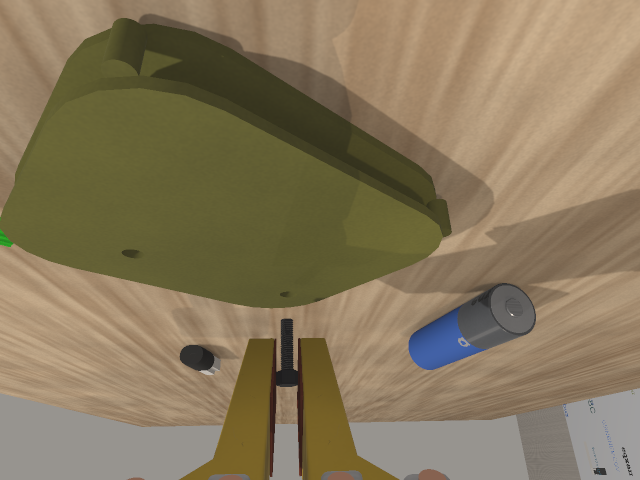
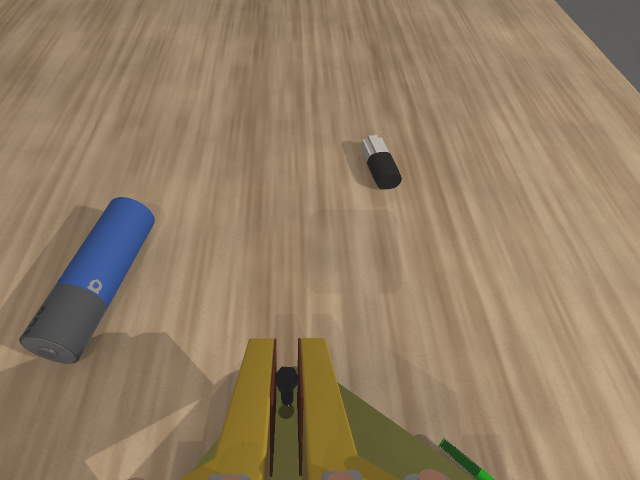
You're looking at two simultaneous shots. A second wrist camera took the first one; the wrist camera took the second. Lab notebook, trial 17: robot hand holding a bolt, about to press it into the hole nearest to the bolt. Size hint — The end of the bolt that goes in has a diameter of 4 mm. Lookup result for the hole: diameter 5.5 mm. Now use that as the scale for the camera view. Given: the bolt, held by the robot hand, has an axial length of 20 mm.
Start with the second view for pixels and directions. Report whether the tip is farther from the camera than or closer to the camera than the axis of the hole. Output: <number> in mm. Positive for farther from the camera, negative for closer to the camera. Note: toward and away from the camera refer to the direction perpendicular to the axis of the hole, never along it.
0.5

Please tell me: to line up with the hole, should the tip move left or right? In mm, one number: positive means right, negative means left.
-0.4

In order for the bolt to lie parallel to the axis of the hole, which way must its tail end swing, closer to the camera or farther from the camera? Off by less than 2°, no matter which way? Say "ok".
ok

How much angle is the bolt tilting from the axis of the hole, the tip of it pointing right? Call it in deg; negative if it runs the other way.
1
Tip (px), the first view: x=286, y=320
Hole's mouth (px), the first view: x=288, y=294
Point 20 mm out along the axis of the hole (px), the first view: x=287, y=358
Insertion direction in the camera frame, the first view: [-0.02, -0.89, 0.45]
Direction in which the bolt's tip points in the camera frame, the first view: [-0.04, -0.89, 0.46]
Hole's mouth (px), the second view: x=286, y=410
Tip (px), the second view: x=287, y=400
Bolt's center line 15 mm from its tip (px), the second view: x=286, y=382
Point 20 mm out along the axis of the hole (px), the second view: x=286, y=387
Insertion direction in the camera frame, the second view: [-0.06, 0.64, 0.76]
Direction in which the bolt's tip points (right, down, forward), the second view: [-0.04, 0.63, 0.78]
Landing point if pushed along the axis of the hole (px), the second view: x=287, y=409
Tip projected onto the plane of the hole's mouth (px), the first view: x=287, y=295

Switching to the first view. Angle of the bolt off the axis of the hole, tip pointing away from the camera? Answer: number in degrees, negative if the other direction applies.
1

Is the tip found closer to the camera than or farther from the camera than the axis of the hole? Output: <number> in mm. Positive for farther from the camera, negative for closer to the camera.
0.5
